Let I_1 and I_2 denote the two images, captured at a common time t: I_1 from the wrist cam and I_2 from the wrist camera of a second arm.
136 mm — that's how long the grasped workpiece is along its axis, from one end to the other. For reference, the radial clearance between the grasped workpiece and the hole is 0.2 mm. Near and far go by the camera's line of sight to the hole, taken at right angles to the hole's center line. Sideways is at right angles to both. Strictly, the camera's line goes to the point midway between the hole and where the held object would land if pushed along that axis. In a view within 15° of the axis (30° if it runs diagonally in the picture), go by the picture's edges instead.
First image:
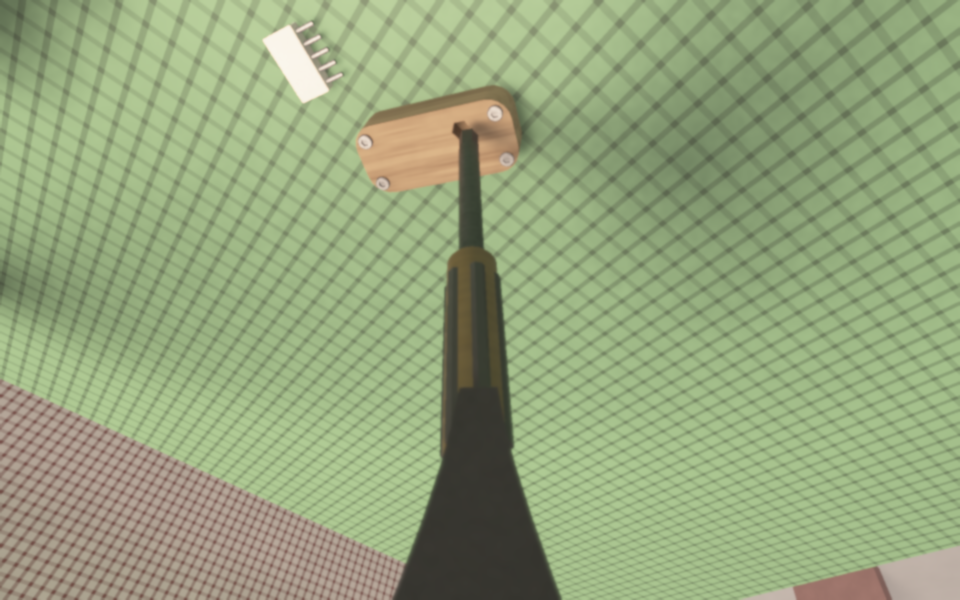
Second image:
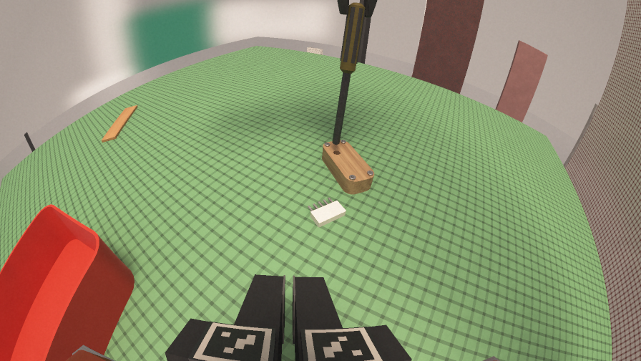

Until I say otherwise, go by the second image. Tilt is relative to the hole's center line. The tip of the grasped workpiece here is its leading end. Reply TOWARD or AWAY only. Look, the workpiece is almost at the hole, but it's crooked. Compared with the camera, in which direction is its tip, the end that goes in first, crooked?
TOWARD
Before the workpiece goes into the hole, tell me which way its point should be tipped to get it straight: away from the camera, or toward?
Away
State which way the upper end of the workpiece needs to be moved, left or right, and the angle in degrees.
Left, 2 degrees
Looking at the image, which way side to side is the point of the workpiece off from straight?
Left
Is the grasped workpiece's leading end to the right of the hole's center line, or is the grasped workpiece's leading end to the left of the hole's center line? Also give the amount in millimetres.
left, 2.3 mm
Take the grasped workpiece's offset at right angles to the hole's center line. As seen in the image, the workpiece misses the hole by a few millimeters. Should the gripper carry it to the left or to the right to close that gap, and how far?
To the right, 2.3 mm
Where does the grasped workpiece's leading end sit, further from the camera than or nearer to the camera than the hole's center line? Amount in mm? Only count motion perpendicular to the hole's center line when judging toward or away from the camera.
further, 3.6 mm
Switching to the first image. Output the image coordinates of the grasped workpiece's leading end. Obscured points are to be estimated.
(468, 136)
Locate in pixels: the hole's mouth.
(461, 130)
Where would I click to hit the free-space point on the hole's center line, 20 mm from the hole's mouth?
(452, 152)
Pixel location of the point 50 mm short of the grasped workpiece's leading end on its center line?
(470, 215)
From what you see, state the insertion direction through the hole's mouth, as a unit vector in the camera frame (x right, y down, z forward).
[0.13, -0.65, 0.75]
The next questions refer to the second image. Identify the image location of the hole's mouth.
(336, 152)
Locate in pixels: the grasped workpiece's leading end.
(335, 143)
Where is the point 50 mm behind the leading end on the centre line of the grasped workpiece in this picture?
(343, 94)
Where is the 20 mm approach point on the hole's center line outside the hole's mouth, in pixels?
(339, 135)
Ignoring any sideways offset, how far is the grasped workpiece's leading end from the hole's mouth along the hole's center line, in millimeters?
8.1 mm
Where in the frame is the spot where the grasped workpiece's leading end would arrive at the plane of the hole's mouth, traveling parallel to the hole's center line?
(334, 150)
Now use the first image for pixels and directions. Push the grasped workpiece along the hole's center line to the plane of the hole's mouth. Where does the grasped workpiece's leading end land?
(471, 127)
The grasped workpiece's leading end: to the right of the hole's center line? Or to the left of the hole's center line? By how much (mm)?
right, 3.4 mm
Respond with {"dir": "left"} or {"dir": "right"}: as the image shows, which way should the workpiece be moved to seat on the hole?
{"dir": "left"}
